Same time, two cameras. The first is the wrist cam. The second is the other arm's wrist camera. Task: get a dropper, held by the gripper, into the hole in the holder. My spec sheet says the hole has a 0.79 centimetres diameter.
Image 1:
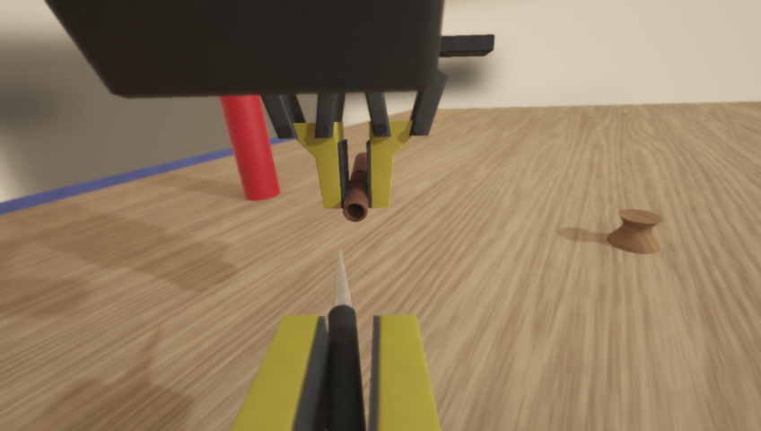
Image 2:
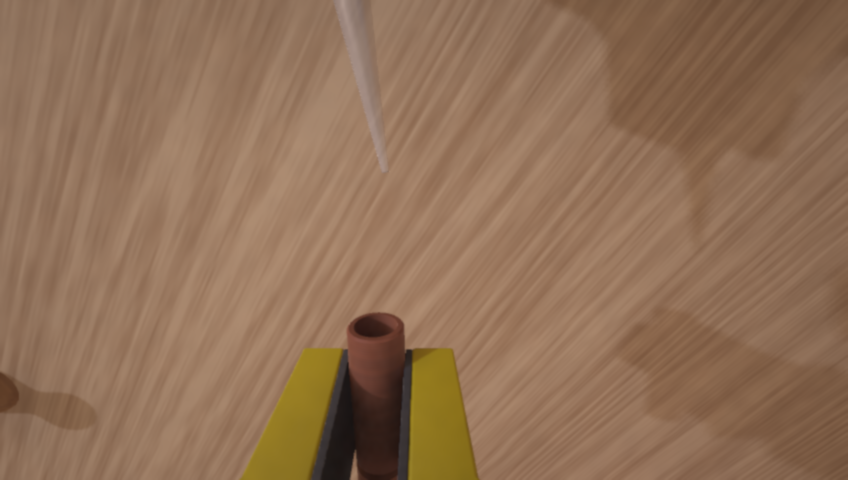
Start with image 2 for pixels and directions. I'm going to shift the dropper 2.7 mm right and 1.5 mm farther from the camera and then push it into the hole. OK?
Not yet. That move goes the wrong way. Swing the dropper's rear end 9 deg right, pivoting on its leading end. Shift the dropper 2.7 mm left and 1.5 mm farther from the camera. Then slide it straight in.
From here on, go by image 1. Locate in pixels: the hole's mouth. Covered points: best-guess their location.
(355, 212)
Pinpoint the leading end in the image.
(339, 250)
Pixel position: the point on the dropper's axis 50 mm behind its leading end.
(345, 392)
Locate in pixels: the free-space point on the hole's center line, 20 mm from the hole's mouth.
(350, 240)
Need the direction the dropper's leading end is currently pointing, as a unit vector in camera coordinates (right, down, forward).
[-0.14, -0.48, 0.87]
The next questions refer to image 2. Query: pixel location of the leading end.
(385, 171)
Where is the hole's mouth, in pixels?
(375, 325)
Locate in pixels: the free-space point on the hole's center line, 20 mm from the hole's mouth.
(370, 217)
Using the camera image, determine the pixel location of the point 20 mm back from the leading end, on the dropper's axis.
(357, 24)
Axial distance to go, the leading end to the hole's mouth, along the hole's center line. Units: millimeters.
27.5 mm
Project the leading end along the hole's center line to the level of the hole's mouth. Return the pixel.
(390, 328)
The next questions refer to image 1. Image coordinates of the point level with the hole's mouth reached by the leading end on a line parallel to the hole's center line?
(348, 209)
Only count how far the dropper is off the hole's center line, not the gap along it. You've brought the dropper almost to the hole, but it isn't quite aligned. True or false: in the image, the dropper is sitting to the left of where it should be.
True
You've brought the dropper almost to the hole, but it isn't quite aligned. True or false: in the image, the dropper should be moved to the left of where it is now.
False
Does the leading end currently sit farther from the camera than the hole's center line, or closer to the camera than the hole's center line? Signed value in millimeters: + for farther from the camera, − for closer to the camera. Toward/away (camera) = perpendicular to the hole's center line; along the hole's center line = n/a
-0.4
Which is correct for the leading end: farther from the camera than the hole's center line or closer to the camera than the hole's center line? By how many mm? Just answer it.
closer, 0.4 mm
